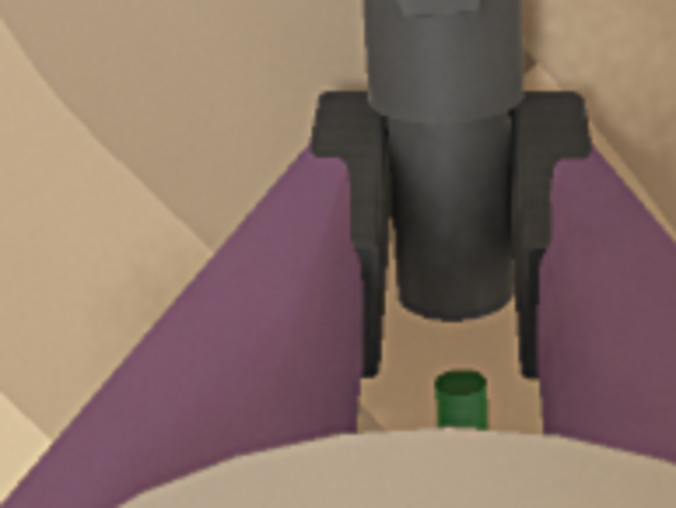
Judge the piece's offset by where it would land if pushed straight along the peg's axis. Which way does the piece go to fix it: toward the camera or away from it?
Toward the camera, 3 mm.
